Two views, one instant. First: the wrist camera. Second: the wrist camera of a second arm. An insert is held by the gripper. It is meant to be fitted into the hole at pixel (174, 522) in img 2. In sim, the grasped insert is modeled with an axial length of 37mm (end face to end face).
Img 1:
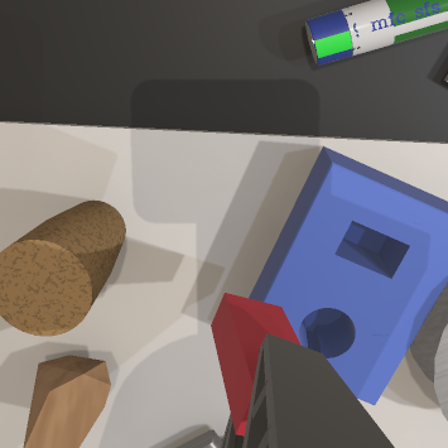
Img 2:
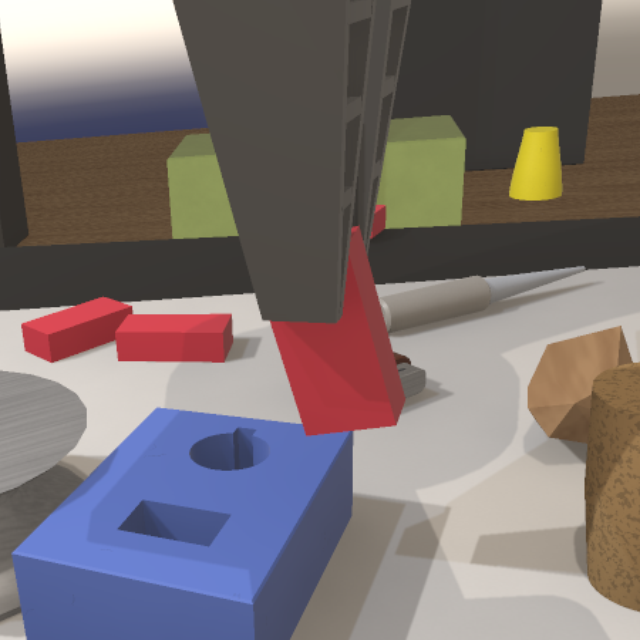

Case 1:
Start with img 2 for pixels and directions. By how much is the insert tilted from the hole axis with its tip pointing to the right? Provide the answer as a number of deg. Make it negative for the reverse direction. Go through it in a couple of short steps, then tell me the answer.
Tip at (355, 417)
10 mm back along its center line: (342, 373)
If it were straight, that would be at (356, 371)
The difference has a component of 13.6 px to the left
At about 5.34 px/mm, that's 13.6 / 5.34 = 2.5 mm
Its tail end leans asin(2.5 / 10) = 14° that way, so its tip points to the right
Answer: 14

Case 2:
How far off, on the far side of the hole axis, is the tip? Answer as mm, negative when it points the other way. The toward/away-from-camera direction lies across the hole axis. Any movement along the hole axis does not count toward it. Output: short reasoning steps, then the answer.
Img 2: tip at (355, 417), hole at (174, 522)
Img 1: tip at (246, 316), hole at (372, 250)
Let g be the gap along the axis, d the offset away from img 2's camera, and s the offset to the right in img 2
s ≈ 35.7 mm
In img 2 it looks 17.8 mm out along the axis: 0.85 g + 0.52 d - 0.06 s = 17.8
In img 1 it looks -39.5 mm across the axis (right is positive): -0.54 d - 0.84 s = -39.5
Solving: g = 12.7 mm, d = 17.6 mm
Answer: 17.6

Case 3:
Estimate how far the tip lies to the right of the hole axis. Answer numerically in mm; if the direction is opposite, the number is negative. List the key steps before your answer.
Tip at (355, 417), hole at (174, 522)
Gap along the axis ≈ 12.7 mm
Pushed straight in, it lands at (355, 474)
Its miss has a component of 182.2 px to the right
Scale that way ≈ 5.11 px/mm
Offset = 182.2 / 5.11 = 35.7 mm
Answer: 35.7

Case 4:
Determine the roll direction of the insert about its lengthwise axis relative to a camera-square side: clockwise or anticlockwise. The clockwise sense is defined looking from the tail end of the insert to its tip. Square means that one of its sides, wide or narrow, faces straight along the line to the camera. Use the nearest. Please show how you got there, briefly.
Across its tip, its midline runs from (312, 423) to (401, 412)
Square to the camera, that would run from (311, 430) to (401, 405)
So it's rolled about 19° clockwise
Answer: clockwise

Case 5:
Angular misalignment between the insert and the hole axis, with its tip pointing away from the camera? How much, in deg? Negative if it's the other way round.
0
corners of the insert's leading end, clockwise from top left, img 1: (224, 292), (281, 306), (267, 338), (210, 325)
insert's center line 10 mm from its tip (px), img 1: (254, 338)
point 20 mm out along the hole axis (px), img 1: (389, 283)
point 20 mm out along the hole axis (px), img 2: (166, 430)
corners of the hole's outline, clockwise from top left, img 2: (142, 499), (231, 514), (209, 546), (116, 529)
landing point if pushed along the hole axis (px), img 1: (248, 292)

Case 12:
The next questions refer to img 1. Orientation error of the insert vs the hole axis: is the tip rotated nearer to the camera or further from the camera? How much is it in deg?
nearer, 5°

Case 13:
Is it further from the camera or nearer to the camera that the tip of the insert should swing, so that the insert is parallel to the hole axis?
further
